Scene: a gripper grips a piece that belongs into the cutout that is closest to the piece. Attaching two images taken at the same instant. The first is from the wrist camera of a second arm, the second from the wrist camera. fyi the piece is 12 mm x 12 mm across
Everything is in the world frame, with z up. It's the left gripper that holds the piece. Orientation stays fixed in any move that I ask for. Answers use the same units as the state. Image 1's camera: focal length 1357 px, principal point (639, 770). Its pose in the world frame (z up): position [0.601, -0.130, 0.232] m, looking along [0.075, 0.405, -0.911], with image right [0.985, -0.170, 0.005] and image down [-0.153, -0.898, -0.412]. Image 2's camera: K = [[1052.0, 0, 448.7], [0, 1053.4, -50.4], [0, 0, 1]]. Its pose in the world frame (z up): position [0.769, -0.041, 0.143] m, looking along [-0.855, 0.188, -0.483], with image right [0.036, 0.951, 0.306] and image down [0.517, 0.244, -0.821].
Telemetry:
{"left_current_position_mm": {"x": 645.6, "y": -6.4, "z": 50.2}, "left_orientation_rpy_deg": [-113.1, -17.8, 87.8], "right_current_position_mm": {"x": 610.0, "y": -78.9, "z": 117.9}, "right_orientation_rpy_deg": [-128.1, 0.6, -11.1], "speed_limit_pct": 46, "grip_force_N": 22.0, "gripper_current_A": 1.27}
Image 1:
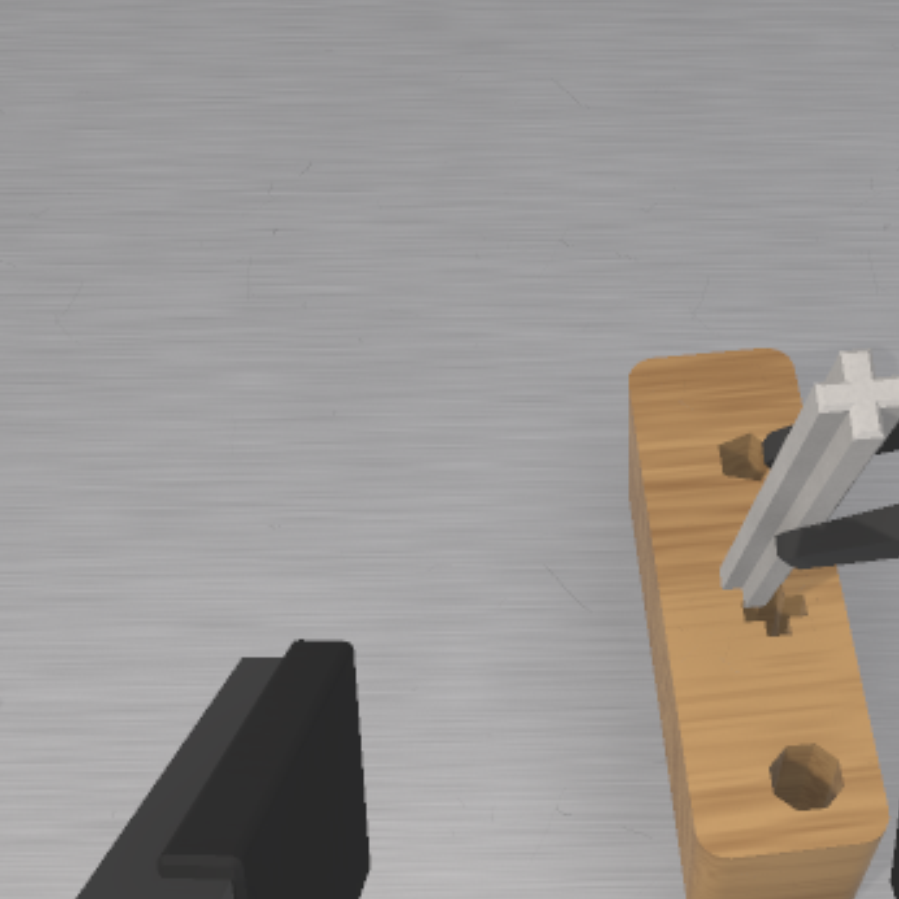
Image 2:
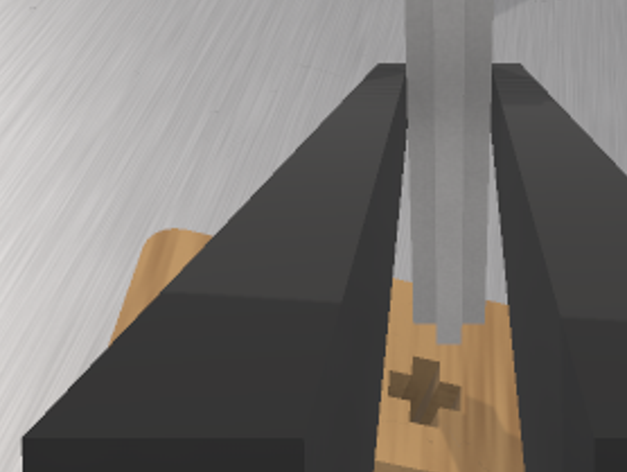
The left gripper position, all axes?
{"x": 645.6, "y": -6.4, "z": 50.2}
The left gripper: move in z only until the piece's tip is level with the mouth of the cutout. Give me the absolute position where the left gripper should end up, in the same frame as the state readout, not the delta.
{"x": 645.6, "y": -6.4, "z": 38.0}
